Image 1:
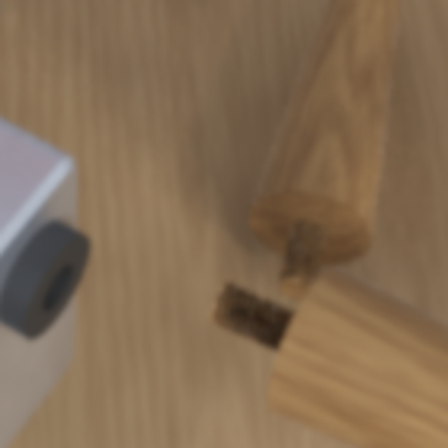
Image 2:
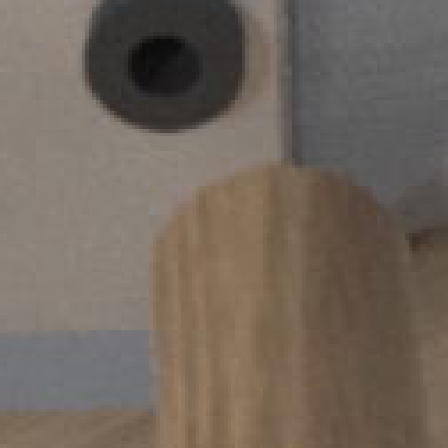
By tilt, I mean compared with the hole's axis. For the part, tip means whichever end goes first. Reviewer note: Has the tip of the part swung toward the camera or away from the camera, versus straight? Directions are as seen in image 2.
The tip has swung 5.5° away from the camera.
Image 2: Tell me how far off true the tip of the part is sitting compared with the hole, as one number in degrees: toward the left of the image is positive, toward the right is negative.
1.7°
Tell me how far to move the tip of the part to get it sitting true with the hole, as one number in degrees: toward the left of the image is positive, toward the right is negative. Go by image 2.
-1.7°
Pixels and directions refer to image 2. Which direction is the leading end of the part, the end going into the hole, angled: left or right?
left
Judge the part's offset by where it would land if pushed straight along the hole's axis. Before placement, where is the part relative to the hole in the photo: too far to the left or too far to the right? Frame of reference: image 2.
It's too far to the right.
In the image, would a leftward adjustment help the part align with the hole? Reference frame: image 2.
Yes
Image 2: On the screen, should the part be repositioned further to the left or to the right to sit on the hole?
It should be repositioned further to the left.
